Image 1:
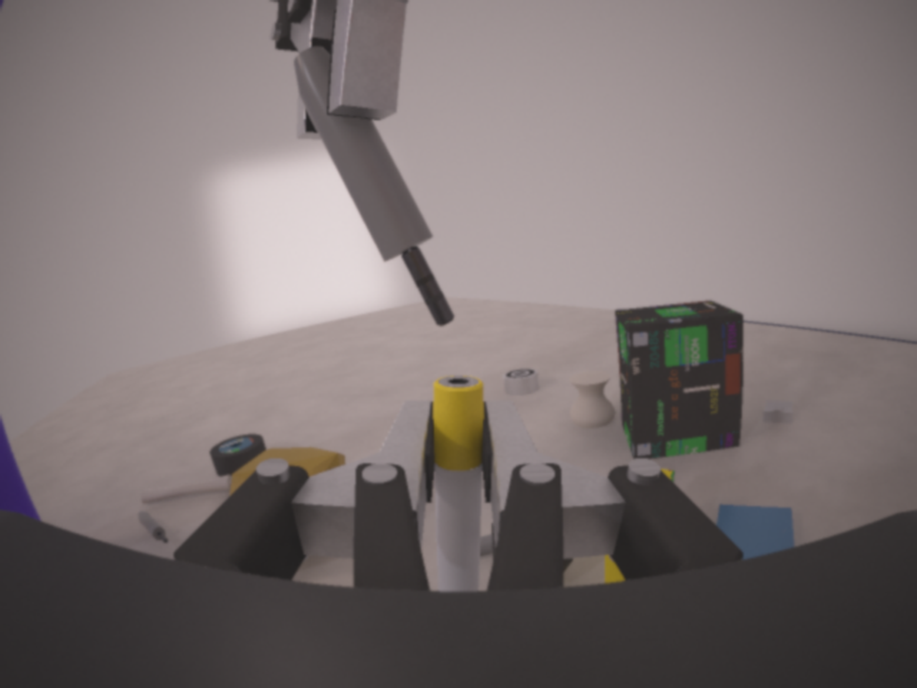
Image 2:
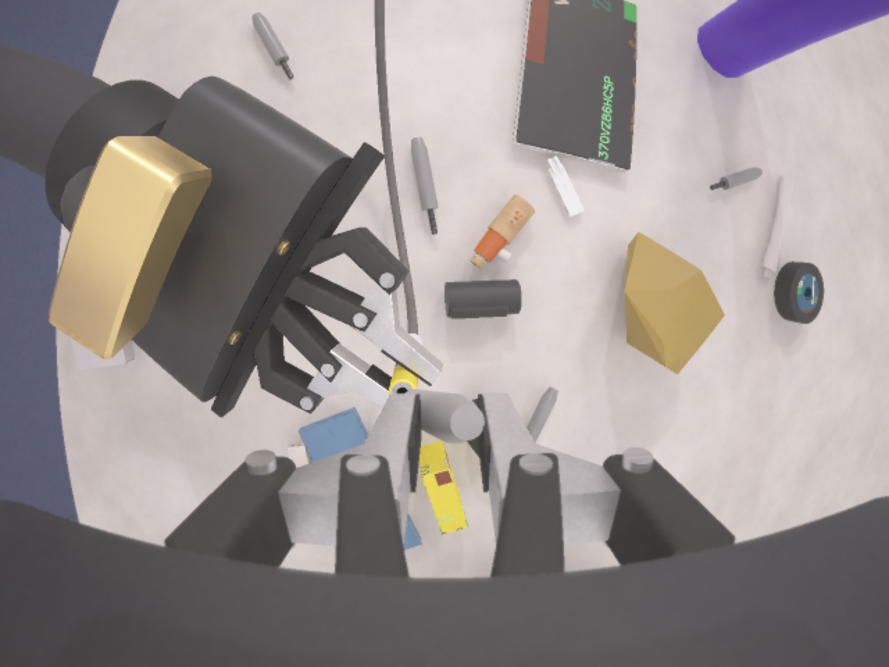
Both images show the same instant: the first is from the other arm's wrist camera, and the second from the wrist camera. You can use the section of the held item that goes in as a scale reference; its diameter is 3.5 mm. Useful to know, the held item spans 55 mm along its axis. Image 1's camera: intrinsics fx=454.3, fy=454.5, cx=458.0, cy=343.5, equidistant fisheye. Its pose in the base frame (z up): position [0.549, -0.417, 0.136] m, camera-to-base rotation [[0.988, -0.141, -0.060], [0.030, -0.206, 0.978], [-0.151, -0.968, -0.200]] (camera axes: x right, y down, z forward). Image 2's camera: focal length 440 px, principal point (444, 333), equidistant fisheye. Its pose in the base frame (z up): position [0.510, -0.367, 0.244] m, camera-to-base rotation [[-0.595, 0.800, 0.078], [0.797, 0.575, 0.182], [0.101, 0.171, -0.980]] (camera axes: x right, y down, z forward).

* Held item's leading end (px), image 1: (447, 323)
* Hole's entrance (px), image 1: (458, 381)
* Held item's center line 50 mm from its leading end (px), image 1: (318, 75)
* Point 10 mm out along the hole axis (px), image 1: (458, 324)
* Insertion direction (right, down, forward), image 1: [0.00, 0.98, 0.21]
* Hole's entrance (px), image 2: (402, 392)
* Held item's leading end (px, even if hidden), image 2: (406, 403)
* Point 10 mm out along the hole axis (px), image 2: (399, 406)
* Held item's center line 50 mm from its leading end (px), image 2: (459, 420)
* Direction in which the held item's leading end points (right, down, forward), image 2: [-0.27, 0.10, 0.96]
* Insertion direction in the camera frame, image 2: [-0.01, -0.29, 0.96]
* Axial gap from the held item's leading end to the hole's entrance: 10.0 mm
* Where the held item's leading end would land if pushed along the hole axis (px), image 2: (408, 389)
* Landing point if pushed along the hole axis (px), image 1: (447, 380)

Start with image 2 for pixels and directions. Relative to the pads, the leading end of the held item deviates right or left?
Left

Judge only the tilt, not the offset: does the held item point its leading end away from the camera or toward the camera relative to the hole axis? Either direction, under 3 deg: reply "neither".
Away

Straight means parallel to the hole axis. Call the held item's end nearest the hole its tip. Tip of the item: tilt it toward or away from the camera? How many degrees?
Toward, 25°

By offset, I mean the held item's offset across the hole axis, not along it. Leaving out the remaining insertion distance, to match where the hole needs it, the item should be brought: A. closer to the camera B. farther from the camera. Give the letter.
B

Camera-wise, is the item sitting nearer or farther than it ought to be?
nearer

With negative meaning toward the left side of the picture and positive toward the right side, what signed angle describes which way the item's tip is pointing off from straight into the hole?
-11°

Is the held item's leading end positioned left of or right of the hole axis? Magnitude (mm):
Right, 1.6 mm

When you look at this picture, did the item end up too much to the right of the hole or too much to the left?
right
